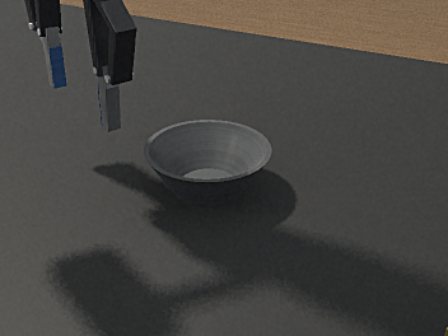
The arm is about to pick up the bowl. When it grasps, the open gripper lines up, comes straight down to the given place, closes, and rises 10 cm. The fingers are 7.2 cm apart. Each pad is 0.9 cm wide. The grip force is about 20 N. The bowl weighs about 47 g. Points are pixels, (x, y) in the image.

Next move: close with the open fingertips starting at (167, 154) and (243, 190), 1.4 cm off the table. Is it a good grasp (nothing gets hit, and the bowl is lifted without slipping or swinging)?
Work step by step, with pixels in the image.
Way in: a finger hits the bowl at (169, 129).
Answer: No.
